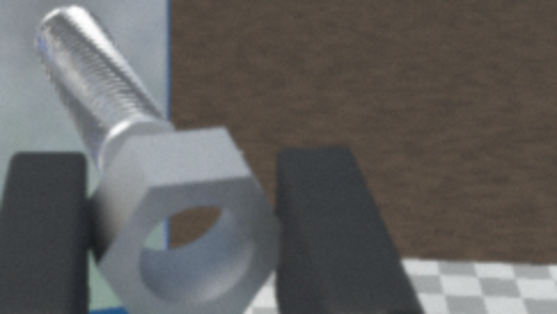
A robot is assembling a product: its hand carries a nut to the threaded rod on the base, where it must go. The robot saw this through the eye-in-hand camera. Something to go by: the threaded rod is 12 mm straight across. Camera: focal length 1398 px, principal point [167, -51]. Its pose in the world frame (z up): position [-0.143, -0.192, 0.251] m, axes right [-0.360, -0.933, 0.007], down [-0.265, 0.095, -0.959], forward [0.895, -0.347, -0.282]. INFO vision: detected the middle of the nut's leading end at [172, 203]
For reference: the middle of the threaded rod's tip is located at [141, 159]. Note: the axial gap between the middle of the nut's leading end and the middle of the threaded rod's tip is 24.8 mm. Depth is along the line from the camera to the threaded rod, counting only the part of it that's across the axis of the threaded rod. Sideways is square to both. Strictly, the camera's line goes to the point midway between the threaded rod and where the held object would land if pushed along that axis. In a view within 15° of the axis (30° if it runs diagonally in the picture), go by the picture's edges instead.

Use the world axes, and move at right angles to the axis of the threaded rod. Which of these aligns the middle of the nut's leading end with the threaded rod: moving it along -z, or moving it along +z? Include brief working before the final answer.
Move right ≈ -0.5 mm, along [-0.09, -0.88, 0.47]
Move farther from the camera ≈ 6.5 mm, along [-0.05, -0.47, -0.88]
z: -0.5 × 0.47 + 6.5 × -0.88 = -6.0 mm
=> -z
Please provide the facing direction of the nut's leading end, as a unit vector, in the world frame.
[0.99, -0.11, 0.13]
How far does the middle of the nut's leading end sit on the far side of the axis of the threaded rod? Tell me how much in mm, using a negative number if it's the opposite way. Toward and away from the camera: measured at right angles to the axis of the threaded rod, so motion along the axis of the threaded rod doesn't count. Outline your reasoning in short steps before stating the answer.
Leading end at [172, 203], threaded rod at [141, 159]
Gap along the axis ≈ 24.8 mm
Pushed straight on, it lands at [121, 119]
Its miss has a component of 43.8 px closer to the camera
Scale that way ≈ 6.75 px/mm
Offset = 43.8 / 6.75 = 6.5 mm
=> -6.5
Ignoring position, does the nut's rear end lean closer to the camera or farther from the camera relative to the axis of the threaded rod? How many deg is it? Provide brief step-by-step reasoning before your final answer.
If it were straight, the nut would be seen about 31° from end-on
It's seen about 37° from end-on
Its rear end leans 37 - 31 = 6° farther from the camera, so its leading end points closer to the camera
=> 6° farther
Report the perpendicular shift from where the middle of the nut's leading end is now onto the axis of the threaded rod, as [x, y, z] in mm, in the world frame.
[-0.3, -2.6, -5.9]
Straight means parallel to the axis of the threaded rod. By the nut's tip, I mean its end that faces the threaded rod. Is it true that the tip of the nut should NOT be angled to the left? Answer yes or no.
no
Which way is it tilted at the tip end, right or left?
right
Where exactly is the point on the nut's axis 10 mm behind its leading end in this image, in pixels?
[195, 254]
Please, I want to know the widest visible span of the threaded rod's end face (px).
87
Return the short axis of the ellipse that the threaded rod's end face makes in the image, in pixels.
76
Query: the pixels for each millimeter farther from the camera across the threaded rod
6.7
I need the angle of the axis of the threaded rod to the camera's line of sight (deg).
28
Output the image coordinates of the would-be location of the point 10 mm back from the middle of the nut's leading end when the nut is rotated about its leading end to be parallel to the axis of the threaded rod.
[197, 243]
